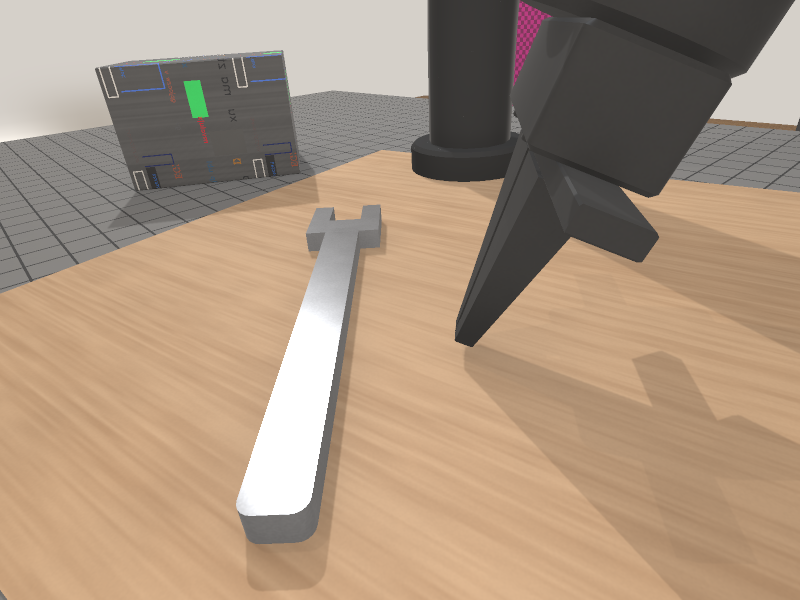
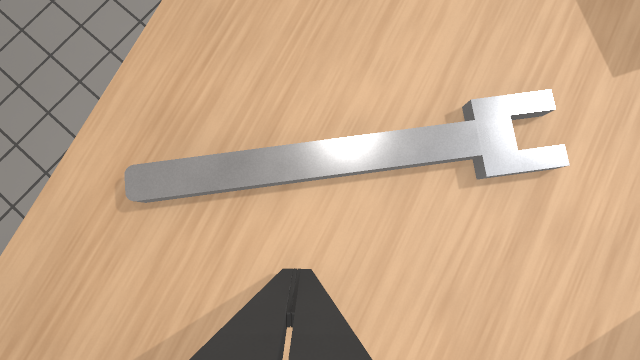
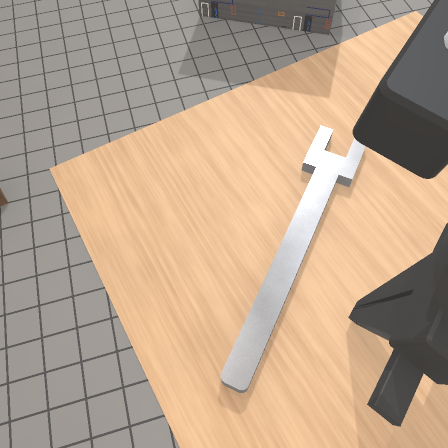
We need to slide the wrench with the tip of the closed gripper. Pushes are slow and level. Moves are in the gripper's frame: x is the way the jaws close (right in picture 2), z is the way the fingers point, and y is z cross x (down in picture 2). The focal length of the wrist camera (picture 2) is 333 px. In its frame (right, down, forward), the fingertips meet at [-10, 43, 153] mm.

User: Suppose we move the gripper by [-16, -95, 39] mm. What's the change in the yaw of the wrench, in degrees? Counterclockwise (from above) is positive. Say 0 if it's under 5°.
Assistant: -34

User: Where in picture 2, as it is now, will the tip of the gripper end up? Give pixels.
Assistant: [271, 63]

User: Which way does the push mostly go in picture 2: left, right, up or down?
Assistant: up

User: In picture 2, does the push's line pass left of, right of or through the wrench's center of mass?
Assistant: Left of it
